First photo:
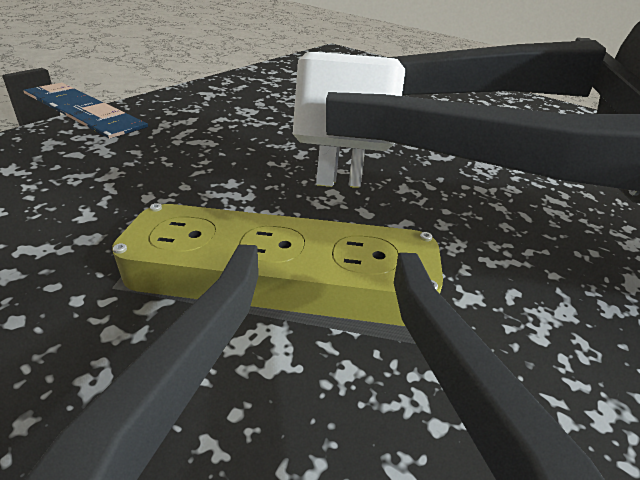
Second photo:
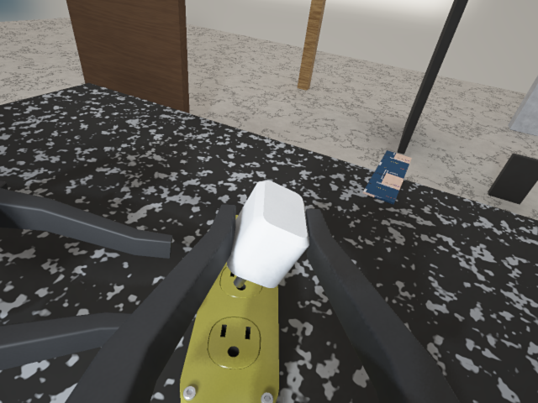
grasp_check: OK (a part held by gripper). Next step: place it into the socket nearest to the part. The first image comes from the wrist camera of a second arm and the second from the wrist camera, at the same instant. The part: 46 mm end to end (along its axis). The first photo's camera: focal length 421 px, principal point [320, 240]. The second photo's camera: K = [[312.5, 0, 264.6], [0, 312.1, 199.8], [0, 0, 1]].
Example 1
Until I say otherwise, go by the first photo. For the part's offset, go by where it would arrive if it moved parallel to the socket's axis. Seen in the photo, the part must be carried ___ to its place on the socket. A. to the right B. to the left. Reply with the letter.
A
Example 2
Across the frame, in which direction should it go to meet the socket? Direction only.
right
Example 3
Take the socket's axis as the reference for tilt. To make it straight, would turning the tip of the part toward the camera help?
No
